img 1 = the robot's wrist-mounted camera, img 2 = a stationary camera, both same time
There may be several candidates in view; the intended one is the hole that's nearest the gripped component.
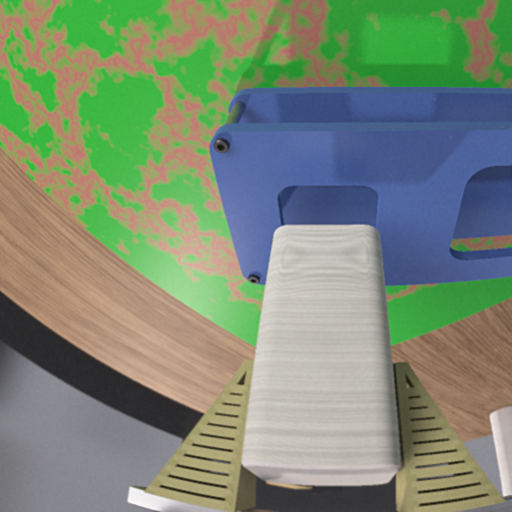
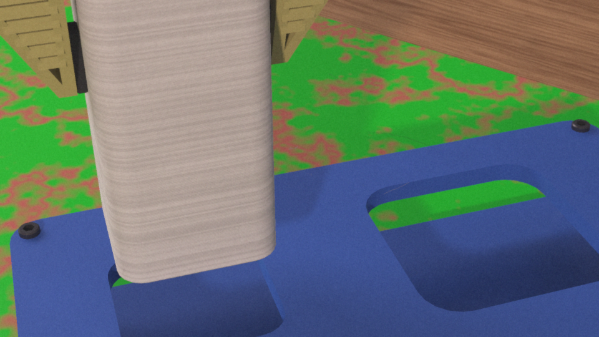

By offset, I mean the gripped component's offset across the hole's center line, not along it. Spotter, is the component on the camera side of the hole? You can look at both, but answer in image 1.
Yes
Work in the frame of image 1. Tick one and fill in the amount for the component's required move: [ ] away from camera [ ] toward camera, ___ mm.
Away from camera, 1 mm
